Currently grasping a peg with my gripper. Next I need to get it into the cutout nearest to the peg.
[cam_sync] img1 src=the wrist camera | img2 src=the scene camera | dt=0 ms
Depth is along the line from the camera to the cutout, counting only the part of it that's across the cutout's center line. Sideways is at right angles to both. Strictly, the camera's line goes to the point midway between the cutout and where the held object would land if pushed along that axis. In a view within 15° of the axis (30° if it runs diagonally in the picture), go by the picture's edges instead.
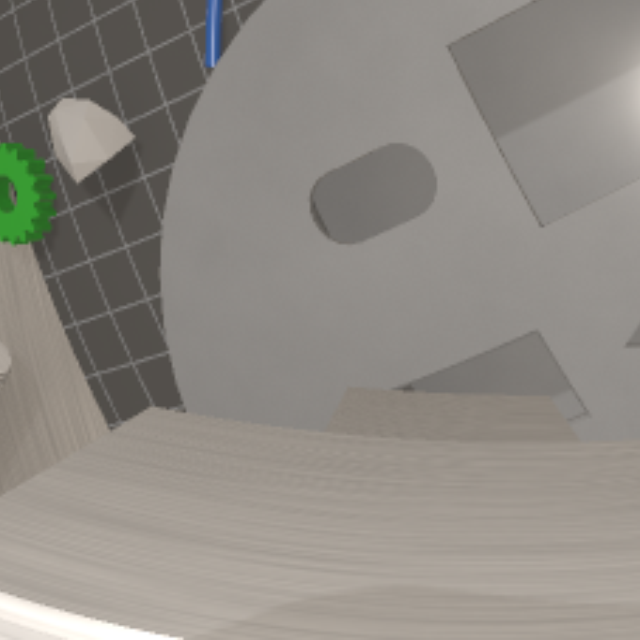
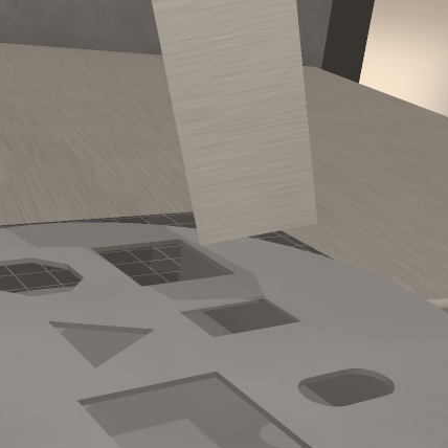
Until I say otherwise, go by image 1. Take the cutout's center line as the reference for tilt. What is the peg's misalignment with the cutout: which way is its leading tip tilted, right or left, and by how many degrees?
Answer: Left, 9 degrees

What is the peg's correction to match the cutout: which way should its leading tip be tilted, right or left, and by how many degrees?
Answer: Right, 9 degrees

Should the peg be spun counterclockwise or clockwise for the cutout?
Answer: Counterclockwise

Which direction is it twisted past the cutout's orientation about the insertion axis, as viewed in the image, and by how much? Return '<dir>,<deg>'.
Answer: clockwise,29

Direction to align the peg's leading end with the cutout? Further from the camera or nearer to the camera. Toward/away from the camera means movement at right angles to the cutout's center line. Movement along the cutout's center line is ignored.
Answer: Further

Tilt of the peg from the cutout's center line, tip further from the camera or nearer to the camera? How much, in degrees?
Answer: Further, 16 degrees

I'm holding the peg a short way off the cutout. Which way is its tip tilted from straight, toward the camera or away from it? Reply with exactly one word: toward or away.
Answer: away

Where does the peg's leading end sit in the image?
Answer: [449, 445]

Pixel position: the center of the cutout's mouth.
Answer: [488, 405]

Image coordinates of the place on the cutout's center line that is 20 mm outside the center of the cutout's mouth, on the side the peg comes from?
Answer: [468, 433]

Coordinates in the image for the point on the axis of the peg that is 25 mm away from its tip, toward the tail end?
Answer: [452, 479]

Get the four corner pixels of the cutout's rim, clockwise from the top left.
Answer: [394, 391], [536, 333], [586, 414], [443, 470]

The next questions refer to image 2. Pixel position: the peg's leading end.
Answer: [254, 219]

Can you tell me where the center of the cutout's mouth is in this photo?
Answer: [241, 314]

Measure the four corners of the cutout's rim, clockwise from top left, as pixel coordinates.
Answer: [179, 309], [266, 296], [303, 319], [214, 335]

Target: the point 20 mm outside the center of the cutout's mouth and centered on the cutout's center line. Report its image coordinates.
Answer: [248, 266]

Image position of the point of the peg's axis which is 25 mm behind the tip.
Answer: [244, 153]

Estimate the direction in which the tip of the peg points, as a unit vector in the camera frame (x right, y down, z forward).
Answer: [0.17, 0.78, 0.61]

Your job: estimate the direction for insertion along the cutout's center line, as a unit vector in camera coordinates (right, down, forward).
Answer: [-0.11, 0.88, 0.47]

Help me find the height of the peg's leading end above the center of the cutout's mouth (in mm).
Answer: 40 mm

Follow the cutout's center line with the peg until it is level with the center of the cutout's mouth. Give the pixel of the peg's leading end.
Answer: [240, 319]

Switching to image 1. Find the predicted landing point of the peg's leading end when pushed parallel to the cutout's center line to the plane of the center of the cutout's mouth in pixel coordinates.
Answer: [492, 388]

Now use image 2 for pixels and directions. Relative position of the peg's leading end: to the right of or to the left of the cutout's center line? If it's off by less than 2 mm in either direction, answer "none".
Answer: none
